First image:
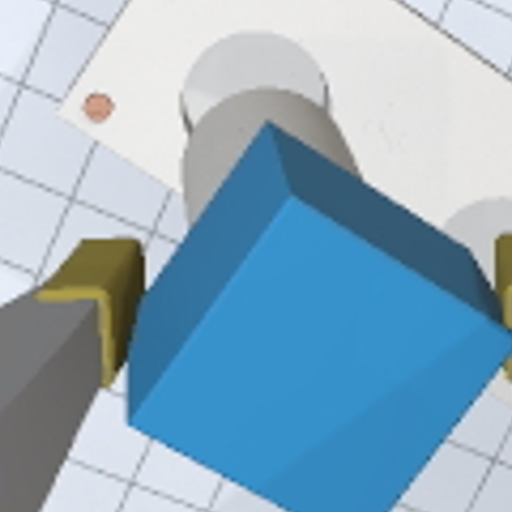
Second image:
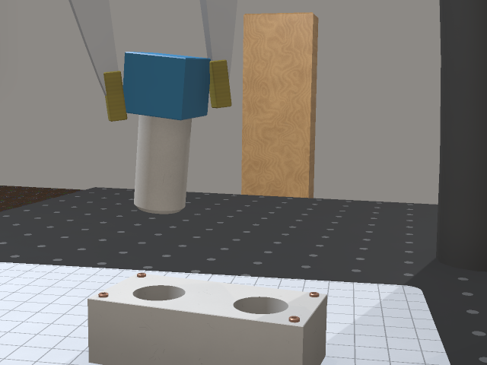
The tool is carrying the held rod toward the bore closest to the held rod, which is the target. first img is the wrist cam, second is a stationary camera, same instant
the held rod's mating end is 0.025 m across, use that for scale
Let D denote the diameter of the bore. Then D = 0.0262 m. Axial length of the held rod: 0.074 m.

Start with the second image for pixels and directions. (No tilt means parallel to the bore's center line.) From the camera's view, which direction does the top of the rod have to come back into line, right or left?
Left
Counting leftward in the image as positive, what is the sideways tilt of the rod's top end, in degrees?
-3.9°
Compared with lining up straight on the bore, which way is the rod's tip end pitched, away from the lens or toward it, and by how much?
Away from the lens, 5.5°
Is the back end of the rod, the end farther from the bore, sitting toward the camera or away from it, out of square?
Toward the camera
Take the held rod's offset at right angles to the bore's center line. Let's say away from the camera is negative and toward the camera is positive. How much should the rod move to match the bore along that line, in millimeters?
-2 mm
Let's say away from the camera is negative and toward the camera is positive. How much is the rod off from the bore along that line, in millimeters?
+2 mm
